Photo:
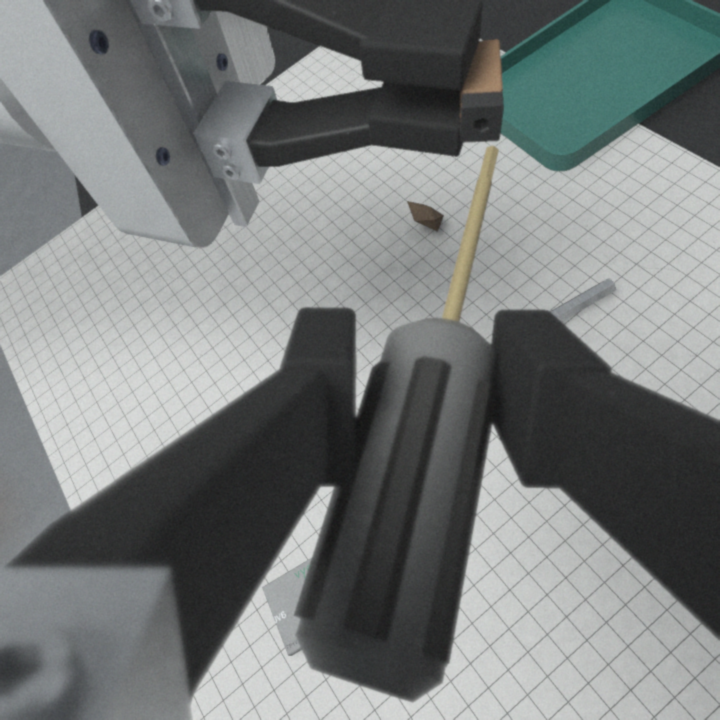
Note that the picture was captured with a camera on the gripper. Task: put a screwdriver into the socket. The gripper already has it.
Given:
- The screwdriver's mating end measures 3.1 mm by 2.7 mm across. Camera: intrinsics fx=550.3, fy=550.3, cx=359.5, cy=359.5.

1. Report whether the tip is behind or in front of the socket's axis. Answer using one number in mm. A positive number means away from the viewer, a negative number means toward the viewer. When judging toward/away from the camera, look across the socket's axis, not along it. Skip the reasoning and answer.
-2

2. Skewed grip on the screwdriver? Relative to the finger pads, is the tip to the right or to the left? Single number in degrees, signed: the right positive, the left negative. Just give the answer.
16

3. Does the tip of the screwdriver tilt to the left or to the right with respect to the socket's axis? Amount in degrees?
right, 11 deg

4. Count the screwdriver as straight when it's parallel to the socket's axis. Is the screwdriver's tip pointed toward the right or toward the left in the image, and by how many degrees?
Toward the right, 11°

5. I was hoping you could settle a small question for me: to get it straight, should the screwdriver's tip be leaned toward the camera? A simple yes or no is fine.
Yes

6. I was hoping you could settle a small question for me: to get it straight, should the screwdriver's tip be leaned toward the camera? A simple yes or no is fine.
Yes

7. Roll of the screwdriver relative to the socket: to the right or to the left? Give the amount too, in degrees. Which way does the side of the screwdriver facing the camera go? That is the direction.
right, 8 deg

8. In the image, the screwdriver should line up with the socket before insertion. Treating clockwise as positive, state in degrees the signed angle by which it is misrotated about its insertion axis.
+8°
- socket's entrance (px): [481, 125]
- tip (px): [492, 150]
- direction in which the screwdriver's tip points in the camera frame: [0.27, -0.83, 0.48]
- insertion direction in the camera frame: [0.07, -0.89, 0.45]
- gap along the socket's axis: 11 mm
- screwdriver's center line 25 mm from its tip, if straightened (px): [496, 244]
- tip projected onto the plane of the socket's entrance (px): [490, 115]
